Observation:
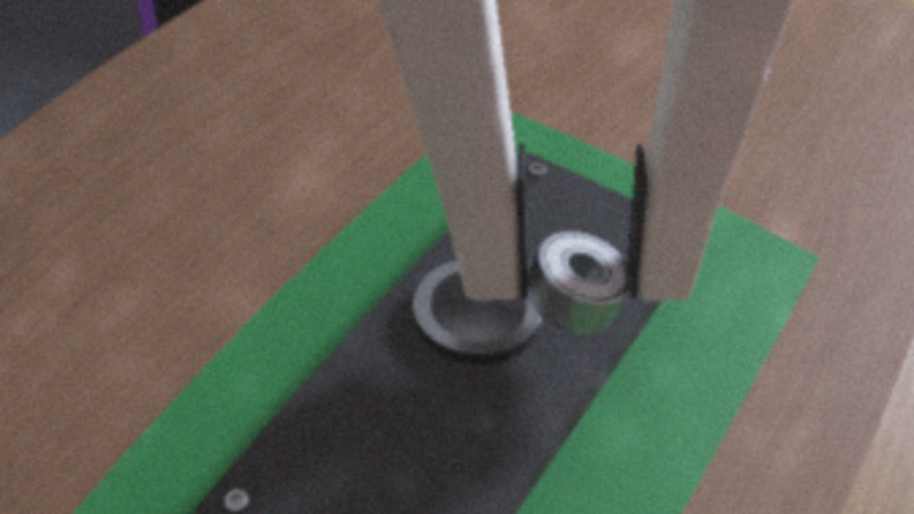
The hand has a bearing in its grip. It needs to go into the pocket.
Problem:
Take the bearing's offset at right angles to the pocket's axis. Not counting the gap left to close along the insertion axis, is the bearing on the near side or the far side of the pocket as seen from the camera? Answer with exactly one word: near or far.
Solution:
near

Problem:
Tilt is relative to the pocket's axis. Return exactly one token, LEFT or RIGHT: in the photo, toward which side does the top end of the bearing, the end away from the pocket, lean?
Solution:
RIGHT

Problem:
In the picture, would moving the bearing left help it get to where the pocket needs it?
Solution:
Yes

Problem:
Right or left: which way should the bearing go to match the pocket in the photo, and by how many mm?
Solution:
Left, 16.6 mm

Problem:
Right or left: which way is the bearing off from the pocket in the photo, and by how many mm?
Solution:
Right, 16.6 mm
